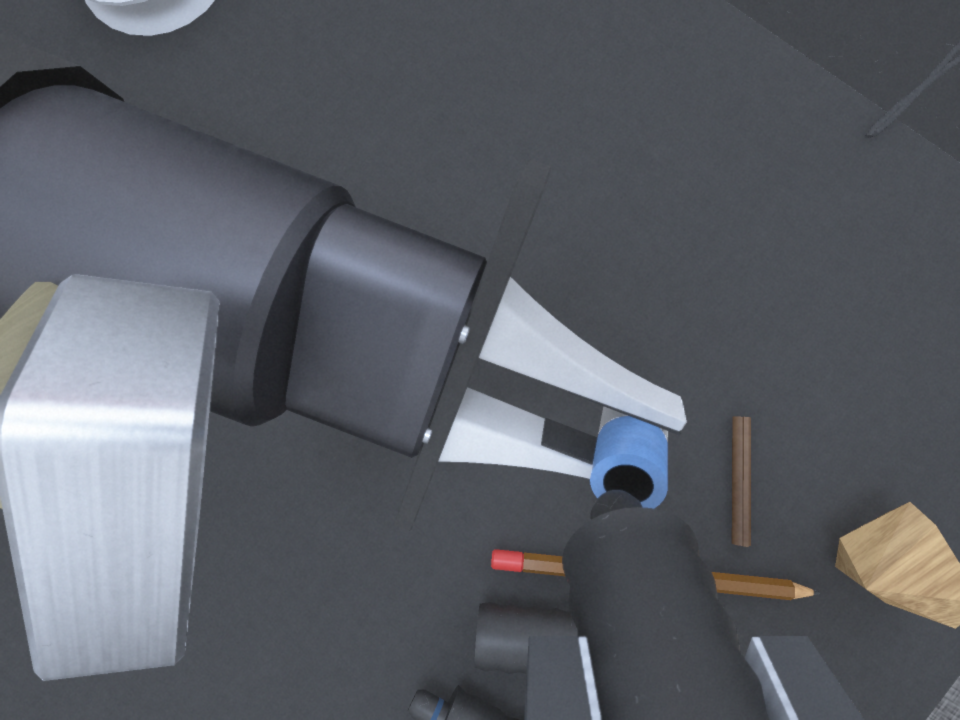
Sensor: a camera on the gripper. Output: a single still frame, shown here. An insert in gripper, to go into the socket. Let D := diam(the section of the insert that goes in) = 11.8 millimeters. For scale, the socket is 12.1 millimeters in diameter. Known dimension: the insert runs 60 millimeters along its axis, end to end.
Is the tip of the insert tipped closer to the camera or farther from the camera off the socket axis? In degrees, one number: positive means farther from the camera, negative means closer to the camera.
-1
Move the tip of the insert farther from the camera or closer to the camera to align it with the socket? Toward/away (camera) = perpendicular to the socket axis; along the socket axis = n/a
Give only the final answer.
farther
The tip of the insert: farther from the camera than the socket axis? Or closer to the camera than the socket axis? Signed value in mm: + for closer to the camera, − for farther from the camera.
1.1
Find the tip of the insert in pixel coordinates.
(614, 504)
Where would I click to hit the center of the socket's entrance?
(628, 484)
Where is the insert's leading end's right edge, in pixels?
(633, 504)
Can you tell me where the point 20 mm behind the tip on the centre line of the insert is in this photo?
(635, 576)
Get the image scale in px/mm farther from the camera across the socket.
3.2
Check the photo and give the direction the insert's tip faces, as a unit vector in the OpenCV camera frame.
[0.00, -0.48, 0.88]
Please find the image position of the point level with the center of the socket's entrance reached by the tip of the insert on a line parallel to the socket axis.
(617, 479)
